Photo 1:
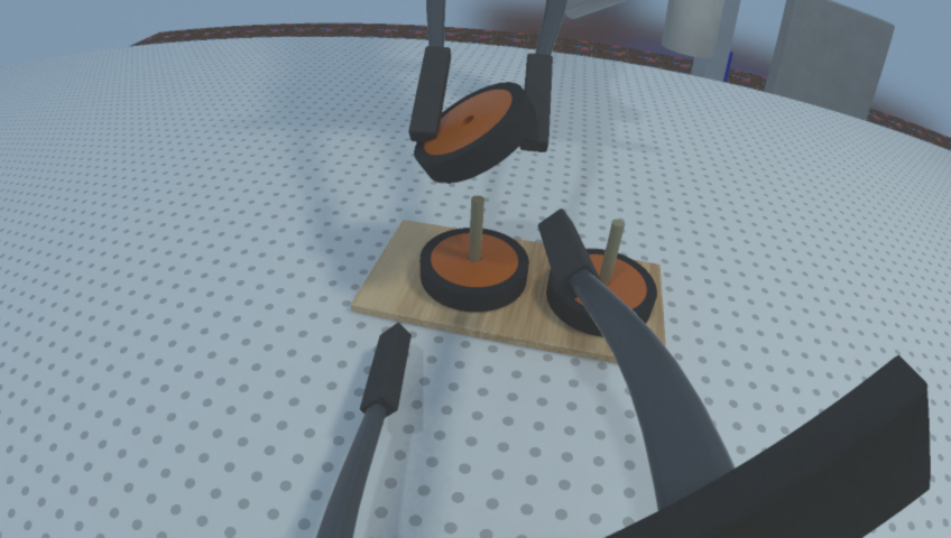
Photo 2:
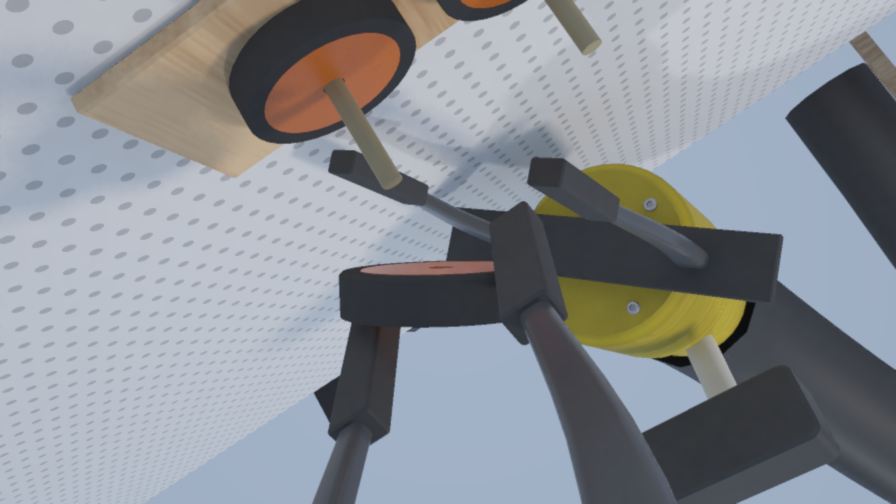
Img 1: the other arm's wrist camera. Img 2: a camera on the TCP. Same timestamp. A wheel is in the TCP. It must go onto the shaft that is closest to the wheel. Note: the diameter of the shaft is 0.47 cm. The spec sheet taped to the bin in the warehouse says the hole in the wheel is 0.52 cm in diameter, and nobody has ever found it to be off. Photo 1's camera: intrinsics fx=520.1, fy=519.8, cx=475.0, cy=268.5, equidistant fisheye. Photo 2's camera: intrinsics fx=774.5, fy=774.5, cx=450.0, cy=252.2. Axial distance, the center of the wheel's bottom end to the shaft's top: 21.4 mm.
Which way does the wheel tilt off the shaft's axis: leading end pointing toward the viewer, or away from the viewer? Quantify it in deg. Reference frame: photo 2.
toward, 18°

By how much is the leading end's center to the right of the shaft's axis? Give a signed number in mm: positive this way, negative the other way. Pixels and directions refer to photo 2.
0

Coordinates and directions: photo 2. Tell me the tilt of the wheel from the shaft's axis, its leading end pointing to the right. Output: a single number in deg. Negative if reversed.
29
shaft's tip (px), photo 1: [477, 198]
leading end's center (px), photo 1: [481, 141]
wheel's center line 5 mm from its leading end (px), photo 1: [473, 130]
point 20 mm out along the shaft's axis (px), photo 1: [480, 147]
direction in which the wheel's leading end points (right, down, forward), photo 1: [0.52, 0.63, 0.58]
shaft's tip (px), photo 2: [392, 183]
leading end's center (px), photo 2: [441, 267]
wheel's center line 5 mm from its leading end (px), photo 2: [441, 291]
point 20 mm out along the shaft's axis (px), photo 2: [440, 261]
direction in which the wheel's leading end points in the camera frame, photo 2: [-0.03, -1.00, -0.06]
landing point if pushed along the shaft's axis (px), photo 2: [389, 182]
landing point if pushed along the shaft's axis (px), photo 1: [478, 196]
